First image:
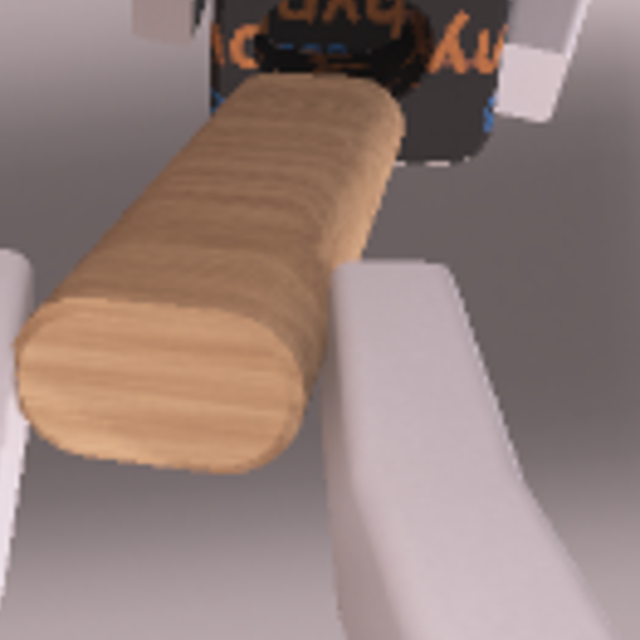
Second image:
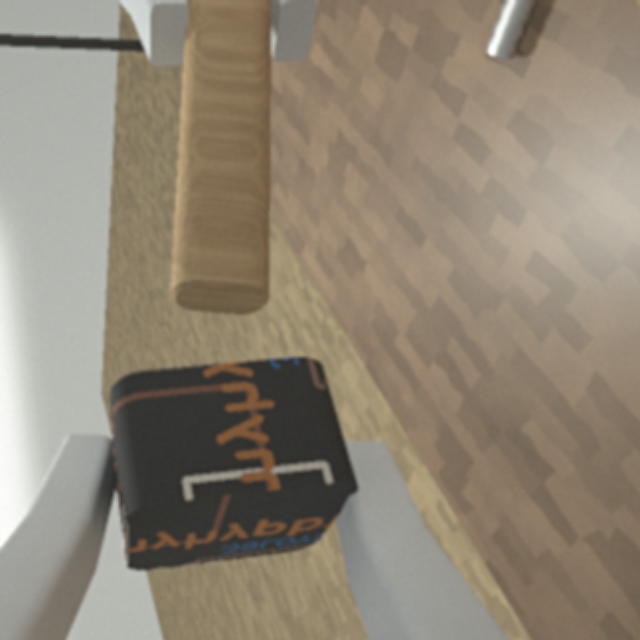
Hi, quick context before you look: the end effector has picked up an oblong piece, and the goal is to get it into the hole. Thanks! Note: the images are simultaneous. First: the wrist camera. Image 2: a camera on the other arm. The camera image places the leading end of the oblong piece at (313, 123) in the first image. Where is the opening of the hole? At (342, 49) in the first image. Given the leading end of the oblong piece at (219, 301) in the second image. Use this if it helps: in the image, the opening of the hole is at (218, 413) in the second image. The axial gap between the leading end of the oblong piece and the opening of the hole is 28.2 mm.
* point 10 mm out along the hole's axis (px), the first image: (347, 74)
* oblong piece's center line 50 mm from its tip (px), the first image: (248, 230)
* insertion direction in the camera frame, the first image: [0.08, -0.48, 0.87]
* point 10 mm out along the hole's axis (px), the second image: (209, 372)
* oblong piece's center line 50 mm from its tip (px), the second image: (225, 118)
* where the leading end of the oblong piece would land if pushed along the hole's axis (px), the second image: (244, 411)
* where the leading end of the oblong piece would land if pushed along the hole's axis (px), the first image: (302, 48)

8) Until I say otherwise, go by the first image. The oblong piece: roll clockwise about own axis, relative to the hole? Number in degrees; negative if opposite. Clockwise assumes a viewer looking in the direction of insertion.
0

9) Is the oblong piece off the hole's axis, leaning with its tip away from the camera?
yes

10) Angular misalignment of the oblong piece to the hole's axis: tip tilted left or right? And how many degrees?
right, 8°

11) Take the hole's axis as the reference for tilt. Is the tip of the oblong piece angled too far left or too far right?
Too far right

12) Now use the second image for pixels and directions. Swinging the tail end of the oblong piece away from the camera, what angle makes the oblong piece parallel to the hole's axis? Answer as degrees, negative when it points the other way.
6

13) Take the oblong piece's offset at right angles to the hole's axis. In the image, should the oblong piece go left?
Yes
